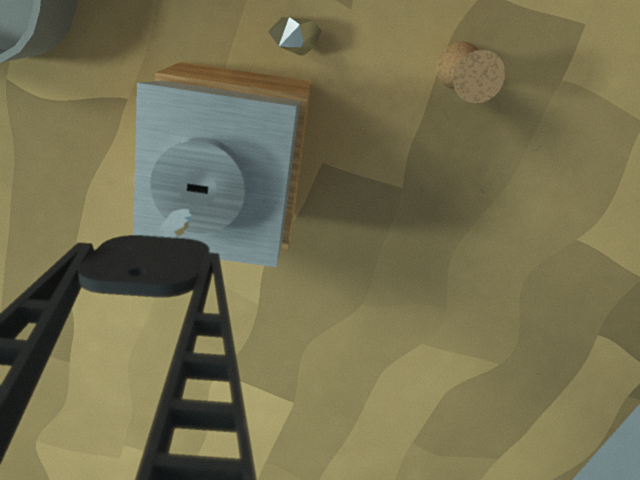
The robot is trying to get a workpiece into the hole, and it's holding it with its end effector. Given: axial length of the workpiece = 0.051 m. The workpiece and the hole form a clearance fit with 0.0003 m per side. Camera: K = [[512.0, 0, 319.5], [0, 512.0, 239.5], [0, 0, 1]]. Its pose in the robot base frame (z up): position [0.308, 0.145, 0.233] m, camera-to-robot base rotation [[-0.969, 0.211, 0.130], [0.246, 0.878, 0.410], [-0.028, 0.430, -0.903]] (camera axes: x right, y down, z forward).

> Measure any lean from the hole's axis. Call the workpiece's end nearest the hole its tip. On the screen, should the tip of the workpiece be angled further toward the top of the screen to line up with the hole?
No
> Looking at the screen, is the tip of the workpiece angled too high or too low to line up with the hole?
Too high
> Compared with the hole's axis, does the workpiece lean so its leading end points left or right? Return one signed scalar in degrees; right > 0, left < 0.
-1
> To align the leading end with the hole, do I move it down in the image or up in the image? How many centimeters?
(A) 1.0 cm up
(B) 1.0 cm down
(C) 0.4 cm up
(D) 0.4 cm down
C
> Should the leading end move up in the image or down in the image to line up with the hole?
Up
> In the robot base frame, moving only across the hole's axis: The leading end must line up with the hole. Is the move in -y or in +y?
-y
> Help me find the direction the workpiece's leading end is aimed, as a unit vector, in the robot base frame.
[0.04, 0.05, -1.00]
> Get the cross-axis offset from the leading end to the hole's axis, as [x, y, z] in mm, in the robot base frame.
[-1.4, -3.8, -0.5]
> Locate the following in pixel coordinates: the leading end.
(185, 212)
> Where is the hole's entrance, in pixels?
(197, 188)
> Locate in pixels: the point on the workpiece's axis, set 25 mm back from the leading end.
(162, 243)
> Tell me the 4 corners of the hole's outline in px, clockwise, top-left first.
(187, 183), (208, 186), (207, 194), (186, 191)
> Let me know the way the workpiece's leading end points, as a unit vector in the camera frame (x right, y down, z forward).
[0.00, -0.38, 0.93]
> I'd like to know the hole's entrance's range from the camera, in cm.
17.6 cm
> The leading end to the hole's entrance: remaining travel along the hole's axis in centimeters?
1.5 cm
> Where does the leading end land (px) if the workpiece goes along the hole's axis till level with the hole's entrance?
(197, 200)
